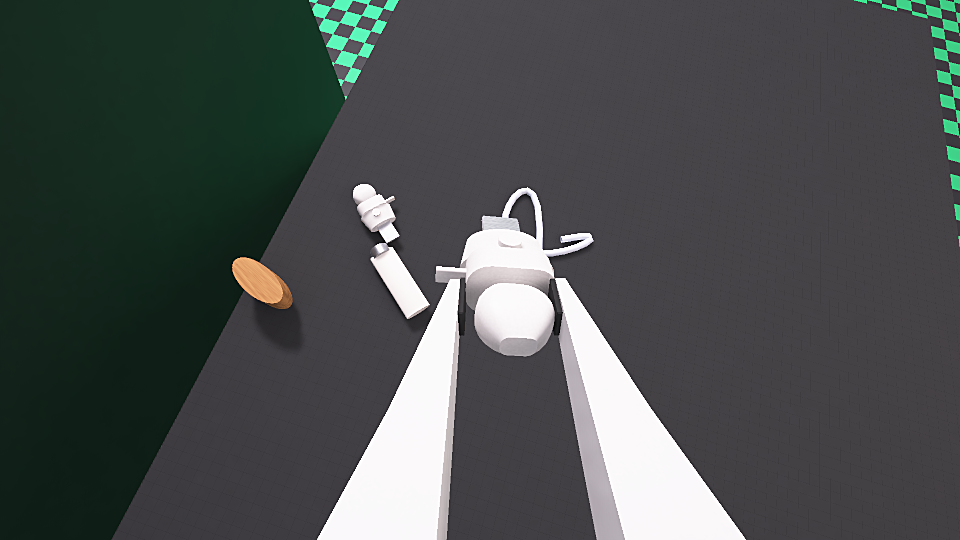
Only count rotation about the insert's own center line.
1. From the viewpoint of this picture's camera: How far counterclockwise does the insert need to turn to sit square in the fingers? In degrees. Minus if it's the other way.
7
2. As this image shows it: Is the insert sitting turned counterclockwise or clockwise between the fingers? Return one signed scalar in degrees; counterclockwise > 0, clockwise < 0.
-7
